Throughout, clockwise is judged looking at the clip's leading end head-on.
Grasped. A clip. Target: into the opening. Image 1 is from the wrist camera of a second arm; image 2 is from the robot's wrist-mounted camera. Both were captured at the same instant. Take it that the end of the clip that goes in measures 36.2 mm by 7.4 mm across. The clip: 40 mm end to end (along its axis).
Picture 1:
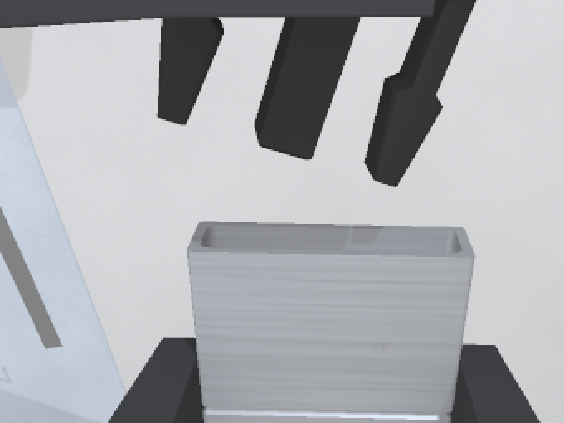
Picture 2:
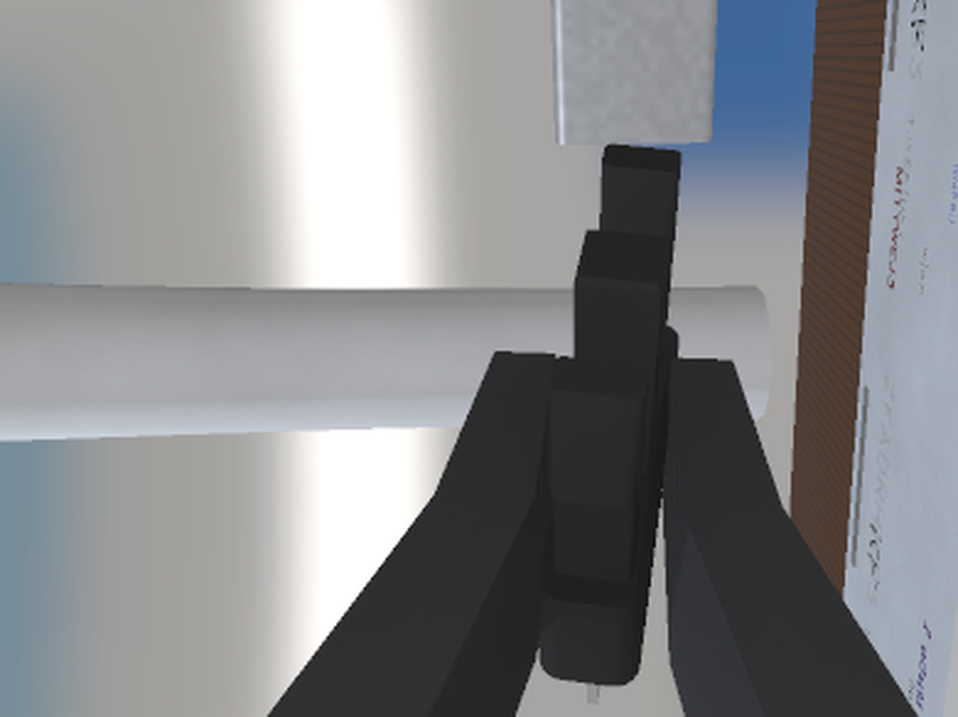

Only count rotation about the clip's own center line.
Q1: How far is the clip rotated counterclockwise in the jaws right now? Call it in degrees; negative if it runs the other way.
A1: -6
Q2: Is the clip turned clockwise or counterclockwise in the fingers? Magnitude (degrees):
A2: Clockwise, 6 degrees
